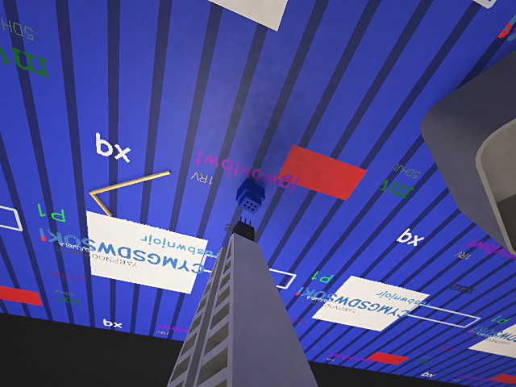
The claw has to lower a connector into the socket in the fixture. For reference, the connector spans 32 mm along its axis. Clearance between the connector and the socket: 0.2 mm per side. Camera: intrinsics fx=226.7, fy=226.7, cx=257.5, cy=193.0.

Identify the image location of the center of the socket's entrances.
(250, 206)
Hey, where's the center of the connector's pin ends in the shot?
(244, 220)
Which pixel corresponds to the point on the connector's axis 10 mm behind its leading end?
(243, 231)
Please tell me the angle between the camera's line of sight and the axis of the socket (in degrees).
37°
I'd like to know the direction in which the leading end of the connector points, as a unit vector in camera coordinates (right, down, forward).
[0.00, -0.56, 0.83]
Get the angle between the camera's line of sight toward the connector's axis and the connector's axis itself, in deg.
41°
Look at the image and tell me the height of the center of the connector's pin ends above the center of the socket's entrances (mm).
20 mm
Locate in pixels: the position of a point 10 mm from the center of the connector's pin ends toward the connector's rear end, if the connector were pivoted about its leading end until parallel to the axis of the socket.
(243, 231)
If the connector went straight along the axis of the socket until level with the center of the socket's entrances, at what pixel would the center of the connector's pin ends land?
(245, 203)
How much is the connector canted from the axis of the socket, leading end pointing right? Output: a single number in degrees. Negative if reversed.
0
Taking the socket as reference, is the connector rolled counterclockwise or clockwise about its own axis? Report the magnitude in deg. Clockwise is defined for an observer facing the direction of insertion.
Counterclockwise, 1°
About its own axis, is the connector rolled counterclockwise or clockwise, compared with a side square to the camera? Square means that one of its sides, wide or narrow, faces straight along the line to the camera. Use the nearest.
Clockwise
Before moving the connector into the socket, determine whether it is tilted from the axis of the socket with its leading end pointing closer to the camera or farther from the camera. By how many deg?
0°
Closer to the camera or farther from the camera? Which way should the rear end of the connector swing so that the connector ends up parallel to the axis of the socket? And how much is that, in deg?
0°
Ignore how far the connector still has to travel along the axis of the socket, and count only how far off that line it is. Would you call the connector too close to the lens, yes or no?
Yes
